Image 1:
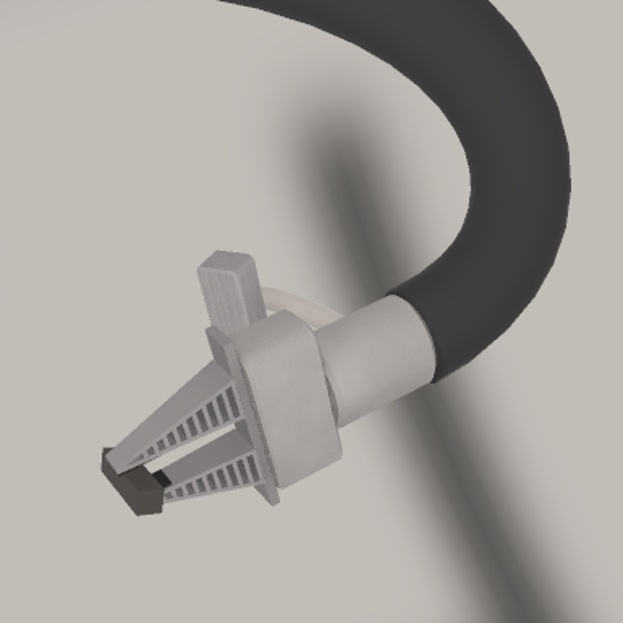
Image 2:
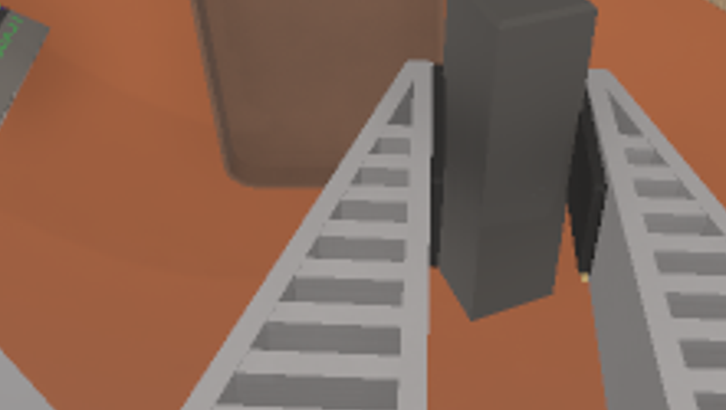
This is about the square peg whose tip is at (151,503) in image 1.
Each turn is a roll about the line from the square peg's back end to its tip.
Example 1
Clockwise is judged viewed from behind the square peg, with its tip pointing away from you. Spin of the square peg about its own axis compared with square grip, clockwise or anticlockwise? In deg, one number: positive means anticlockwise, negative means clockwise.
25.3
